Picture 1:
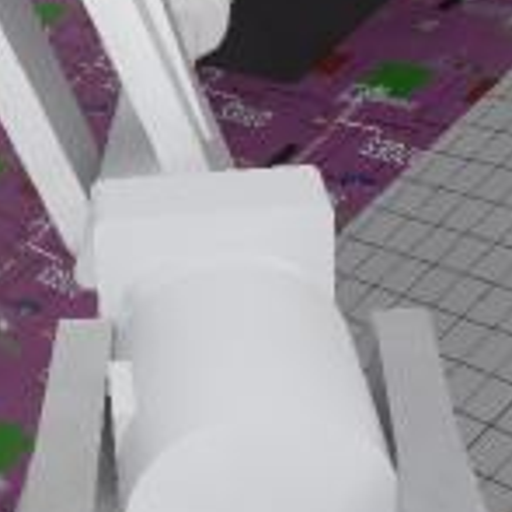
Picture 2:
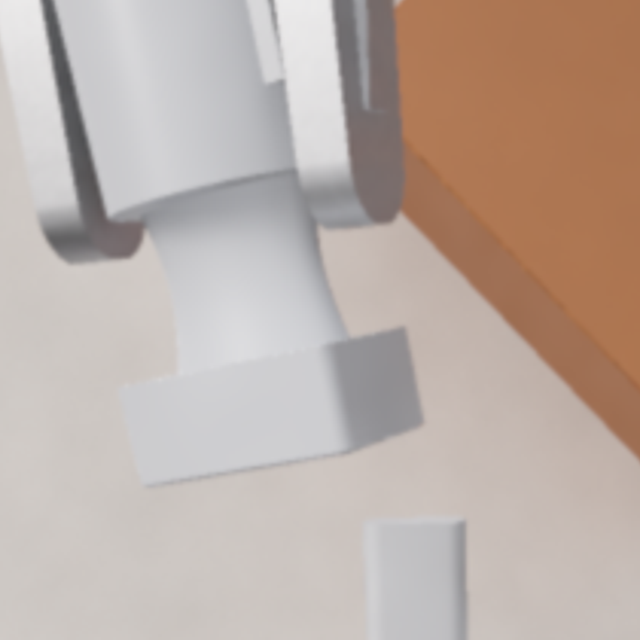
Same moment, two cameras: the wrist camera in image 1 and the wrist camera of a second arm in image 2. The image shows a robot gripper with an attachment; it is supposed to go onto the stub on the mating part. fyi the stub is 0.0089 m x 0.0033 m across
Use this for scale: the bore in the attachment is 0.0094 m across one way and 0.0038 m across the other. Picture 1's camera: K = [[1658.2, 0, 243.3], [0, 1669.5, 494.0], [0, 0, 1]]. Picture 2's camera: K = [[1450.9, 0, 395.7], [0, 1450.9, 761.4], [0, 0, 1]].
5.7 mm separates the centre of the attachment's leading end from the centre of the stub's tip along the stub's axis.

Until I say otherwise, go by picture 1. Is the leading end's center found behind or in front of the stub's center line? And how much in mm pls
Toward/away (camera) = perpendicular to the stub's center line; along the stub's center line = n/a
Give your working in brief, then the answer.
Picture 1: leading end at (207, 247), stub at (116, 264)
Picture 2: leading end at (285, 457), stub at (413, 520)
Let g be the gap along the axis, d the offset away from picture 1's camera, and s the offset to the right in picture 1
s ≈ 8.1 mm
In picture 1 it looks -3.3 mm out along the axis: 0.52 g + 0.85 d - 0.04 s = -3.3
In picture 2 it looks 5.6 mm out along the axis: 0.99 g + 0.12 d + 0.1 s = 5.6
Solving: g = 5.7 mm, d = -7.0 mm
Final answer: 7.0 mm in front

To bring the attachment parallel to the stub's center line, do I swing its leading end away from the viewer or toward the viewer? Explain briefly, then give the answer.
Leading end at (207, 247)
30 mm back along its center line: (245, 427)
If it were straight, that would be at (180, 445)
The difference has a component of 26.5 px toward the viewer
At about 10.64 px/mm, that's 26.5 / 10.64 = 2.5 mm
Its rear end leans asin(2.5 / 30) = 5° that way, so its leading end points away from the viewer
Final answer: Toward

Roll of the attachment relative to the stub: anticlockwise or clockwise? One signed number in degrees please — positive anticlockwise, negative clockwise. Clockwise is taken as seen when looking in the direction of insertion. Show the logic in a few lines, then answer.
Across its leading end, its midline runs from (95, 256) to (319, 239)
Matched to the stub, that would run from (109, 298) to (308, 195)
So it's rolled about 25° clockwise
Final answer: -25

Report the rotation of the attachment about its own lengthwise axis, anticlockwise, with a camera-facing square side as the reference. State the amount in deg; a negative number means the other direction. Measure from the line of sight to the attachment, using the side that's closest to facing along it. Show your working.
Across its leading end, its midline runs from (95, 256) to (319, 239)
Square to the camera, that would run from (97, 271) to (318, 224)
So it's rolled about 8° clockwise
Final answer: -8

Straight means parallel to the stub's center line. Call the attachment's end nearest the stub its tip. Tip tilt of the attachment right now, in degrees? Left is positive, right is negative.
+9°

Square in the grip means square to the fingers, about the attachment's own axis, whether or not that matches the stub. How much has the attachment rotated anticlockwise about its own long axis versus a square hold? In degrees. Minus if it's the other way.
0
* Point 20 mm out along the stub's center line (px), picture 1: (89, 383)
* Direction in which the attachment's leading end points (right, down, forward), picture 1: [-0.11, -0.57, 0.81]
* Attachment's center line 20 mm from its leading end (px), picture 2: (229, 208)
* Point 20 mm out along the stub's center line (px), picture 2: (407, 274)
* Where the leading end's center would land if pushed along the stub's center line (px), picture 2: (289, 525)
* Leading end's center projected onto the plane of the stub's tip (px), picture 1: (212, 216)
